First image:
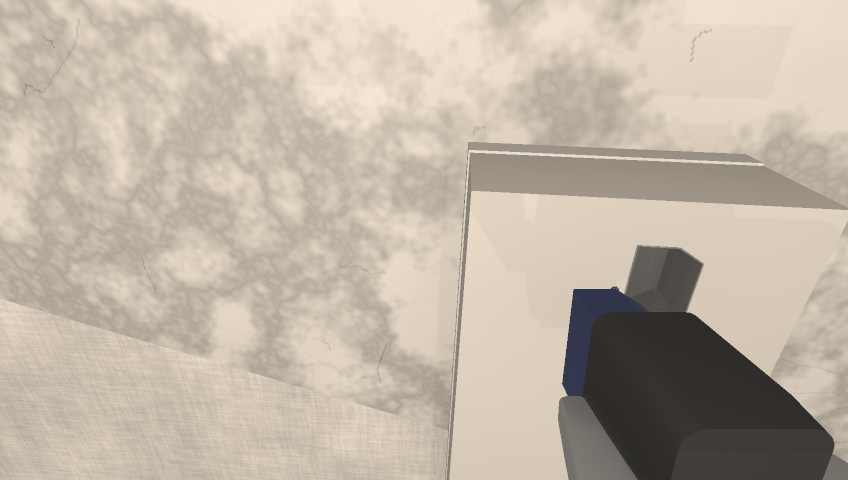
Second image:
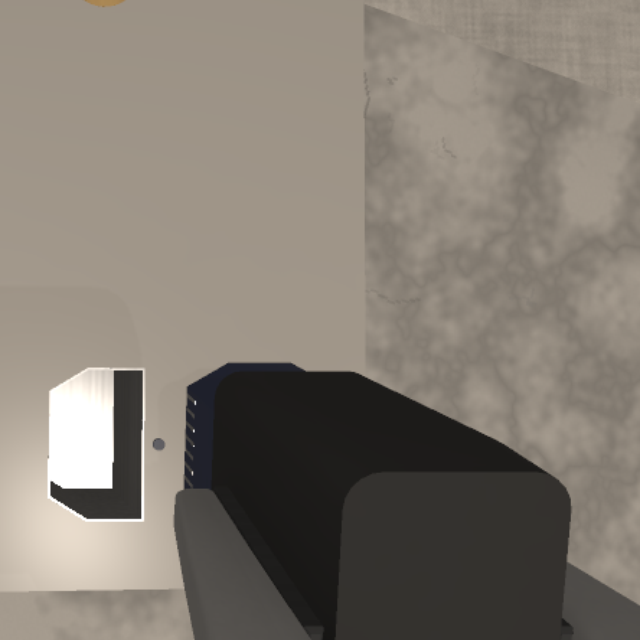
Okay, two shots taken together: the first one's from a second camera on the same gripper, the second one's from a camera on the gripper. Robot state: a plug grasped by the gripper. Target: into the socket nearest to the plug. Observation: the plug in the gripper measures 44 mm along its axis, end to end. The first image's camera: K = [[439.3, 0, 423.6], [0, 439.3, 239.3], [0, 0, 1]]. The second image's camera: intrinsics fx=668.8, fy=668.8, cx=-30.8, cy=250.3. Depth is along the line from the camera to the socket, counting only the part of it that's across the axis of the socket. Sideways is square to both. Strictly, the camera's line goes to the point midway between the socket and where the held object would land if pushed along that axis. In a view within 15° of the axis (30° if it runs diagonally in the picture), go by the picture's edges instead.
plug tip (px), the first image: (600, 337)
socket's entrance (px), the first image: (658, 292)
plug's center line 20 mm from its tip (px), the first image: (643, 397)
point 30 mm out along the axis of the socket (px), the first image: (722, 383)
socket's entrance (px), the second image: (96, 443)
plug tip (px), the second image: (235, 441)
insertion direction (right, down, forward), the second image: [-0.08, 0.04, 1.00]
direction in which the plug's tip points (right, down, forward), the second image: [0.00, -0.10, 1.00]
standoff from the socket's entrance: 14.2 mm
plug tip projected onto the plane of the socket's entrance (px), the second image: (194, 421)
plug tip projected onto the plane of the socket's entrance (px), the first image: (585, 301)
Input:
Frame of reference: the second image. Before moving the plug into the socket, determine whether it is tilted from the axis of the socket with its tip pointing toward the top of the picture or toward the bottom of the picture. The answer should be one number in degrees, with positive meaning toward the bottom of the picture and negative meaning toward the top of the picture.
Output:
-8
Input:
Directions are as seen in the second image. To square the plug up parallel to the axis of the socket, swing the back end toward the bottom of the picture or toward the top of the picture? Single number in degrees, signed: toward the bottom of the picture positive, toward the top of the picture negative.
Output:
-8
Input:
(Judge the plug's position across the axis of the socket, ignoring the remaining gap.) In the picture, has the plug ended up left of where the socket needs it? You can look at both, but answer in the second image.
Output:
No
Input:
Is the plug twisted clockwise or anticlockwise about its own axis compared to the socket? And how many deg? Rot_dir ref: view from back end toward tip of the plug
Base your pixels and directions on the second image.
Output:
anticlockwise, 2 deg
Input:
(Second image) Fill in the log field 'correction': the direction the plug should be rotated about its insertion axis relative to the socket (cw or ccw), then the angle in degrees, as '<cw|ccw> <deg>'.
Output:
cw 2
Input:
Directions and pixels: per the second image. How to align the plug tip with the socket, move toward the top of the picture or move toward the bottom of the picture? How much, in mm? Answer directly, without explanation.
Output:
down, 3.4 mm
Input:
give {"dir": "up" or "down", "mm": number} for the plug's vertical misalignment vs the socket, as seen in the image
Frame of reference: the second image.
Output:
{"dir": "up", "mm": 3.4}
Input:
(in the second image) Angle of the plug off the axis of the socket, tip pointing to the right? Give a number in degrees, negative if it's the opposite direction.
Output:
5
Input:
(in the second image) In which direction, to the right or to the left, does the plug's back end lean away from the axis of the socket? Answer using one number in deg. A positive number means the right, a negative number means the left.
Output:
-5
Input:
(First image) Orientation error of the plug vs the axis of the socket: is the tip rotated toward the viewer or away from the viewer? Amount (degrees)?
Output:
away, 4 deg
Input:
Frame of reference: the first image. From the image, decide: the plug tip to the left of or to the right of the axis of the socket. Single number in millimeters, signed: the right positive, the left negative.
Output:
-16.0
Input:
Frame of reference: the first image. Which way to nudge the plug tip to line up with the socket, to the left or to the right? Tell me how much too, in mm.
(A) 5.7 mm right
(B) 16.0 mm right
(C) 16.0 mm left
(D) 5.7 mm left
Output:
B
